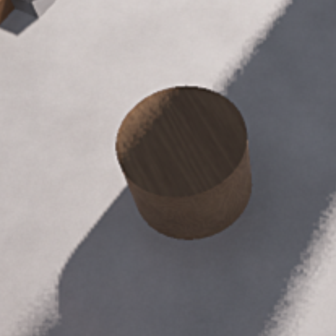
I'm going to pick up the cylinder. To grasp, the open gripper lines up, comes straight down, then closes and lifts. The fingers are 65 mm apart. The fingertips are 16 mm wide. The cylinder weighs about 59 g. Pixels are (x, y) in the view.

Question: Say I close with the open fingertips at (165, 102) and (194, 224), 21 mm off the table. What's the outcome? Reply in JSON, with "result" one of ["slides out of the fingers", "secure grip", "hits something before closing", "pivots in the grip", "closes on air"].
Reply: {"result": "secure grip"}
